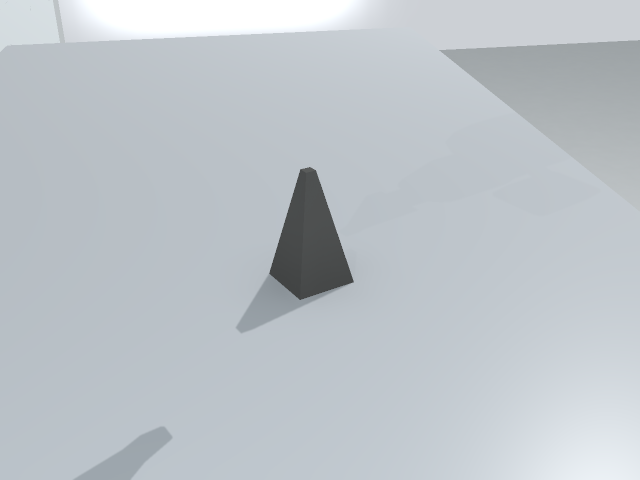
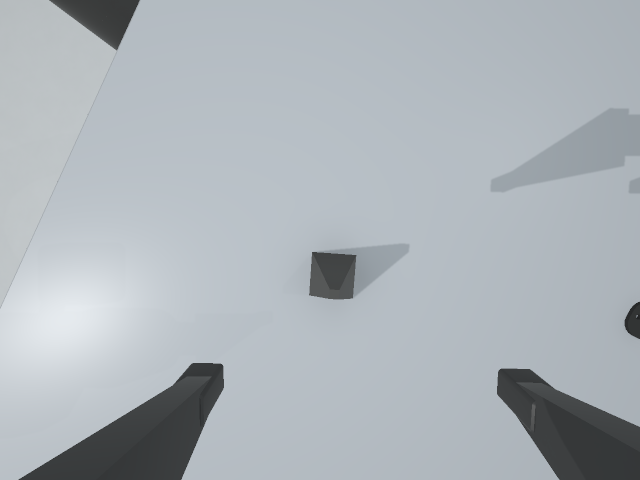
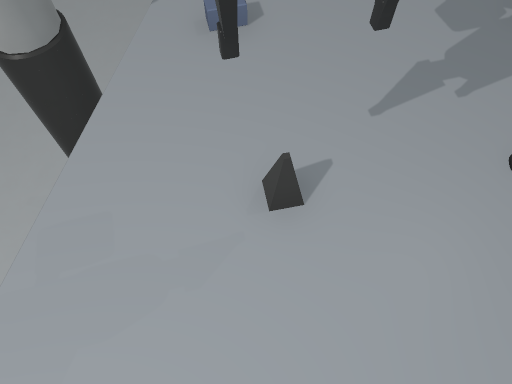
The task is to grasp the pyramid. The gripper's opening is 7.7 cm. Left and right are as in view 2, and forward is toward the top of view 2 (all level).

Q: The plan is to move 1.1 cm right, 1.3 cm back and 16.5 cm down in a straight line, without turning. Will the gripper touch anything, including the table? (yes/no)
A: no
